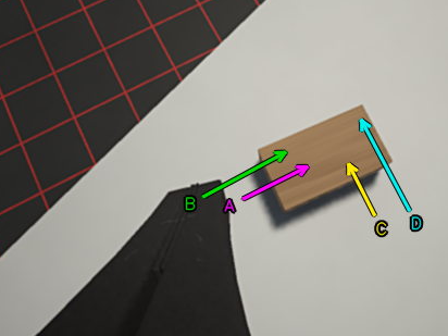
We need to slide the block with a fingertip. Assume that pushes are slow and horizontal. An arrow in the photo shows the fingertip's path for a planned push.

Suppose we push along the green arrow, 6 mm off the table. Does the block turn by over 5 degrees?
Yes
